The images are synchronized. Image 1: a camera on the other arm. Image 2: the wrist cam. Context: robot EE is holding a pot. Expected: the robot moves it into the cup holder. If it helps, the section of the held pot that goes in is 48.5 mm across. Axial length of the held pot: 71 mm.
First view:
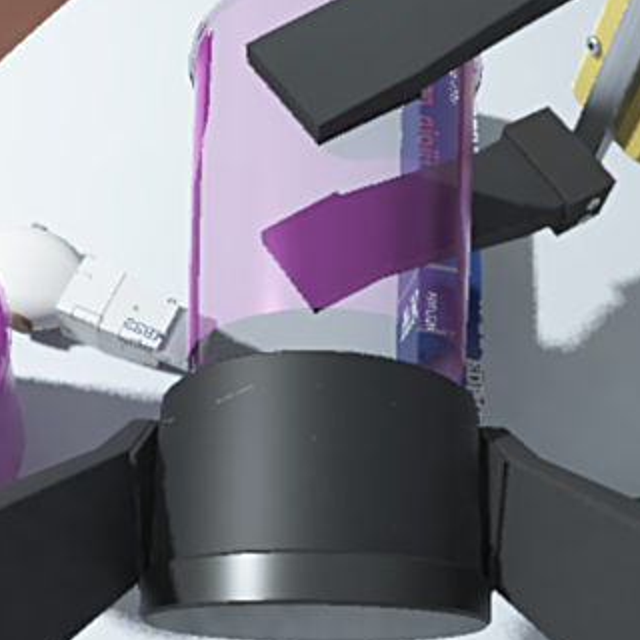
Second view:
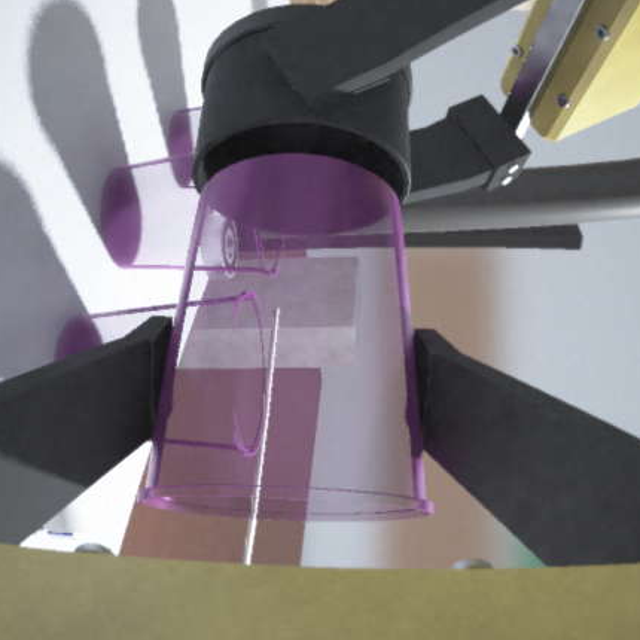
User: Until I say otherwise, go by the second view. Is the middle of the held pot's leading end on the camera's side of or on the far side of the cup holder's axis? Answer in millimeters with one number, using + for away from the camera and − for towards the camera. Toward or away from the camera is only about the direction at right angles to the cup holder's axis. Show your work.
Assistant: The second view: leading end at x=299, y=211, cup holder at x=300, y=185
The first view: leading end at x=325, y=370, cup holder at x=319, y=413
Let g be the gap along the axis, d the offset away from the second view's camera, and s the offset to the right in the second view
s ≈ 0.0 mm
In the second view it looks 6.3 mm out along the axis: 0.84 g + 0.54 d = 6.3
In the first view it looks 0.9 mm across the axis (right is positive): -1.0 d = 0.9
Solving: g = 8.1 mm, d = -0.9 mm
=> -0.9
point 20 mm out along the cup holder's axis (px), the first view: x=321, y=310
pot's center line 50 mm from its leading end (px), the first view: x=332, y=144
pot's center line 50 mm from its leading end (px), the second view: x=289, y=414
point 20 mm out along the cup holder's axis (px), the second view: x=296, y=256
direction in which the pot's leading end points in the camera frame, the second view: [0.03, -0.97, 0.24]
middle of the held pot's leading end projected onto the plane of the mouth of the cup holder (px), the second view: x=300, y=183
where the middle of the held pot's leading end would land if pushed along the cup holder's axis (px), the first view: x=324, y=413
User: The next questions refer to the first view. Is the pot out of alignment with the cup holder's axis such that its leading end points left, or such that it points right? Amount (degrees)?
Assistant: 0 degrees
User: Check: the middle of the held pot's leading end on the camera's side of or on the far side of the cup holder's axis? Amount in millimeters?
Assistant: 0.0 mm
